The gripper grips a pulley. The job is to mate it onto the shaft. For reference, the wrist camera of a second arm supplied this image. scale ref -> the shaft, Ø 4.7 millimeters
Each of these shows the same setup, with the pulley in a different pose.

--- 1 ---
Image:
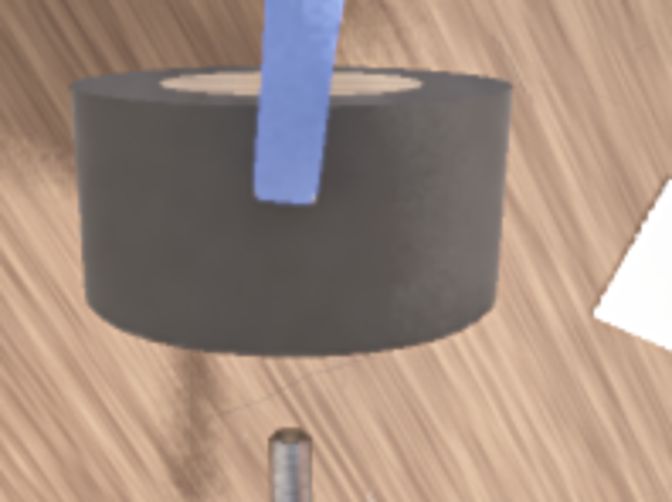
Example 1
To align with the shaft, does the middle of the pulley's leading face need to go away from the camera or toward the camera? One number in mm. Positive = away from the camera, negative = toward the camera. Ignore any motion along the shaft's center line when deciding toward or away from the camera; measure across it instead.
+5.8

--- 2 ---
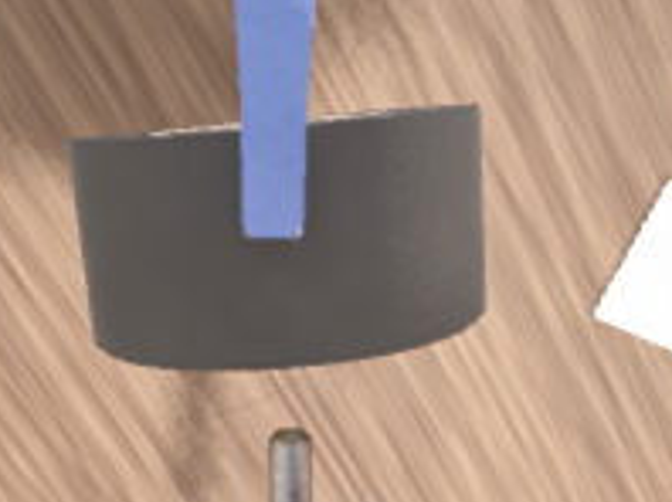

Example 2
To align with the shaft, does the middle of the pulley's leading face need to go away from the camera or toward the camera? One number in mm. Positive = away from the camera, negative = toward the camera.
+1.9
